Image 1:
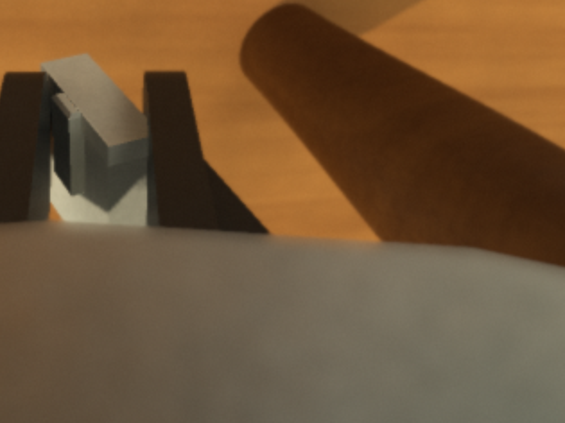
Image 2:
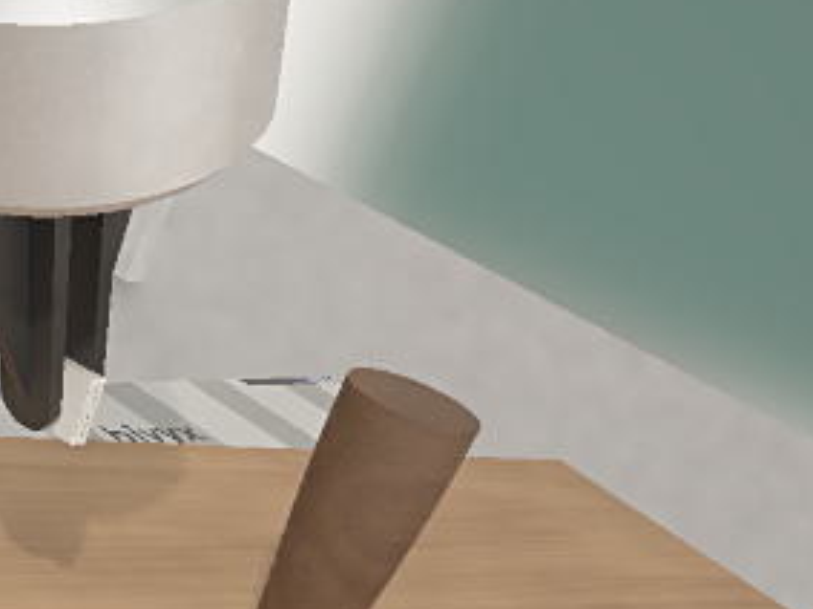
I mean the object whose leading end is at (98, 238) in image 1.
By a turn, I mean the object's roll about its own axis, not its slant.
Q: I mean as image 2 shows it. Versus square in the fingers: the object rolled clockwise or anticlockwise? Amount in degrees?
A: 24 deg clockwise
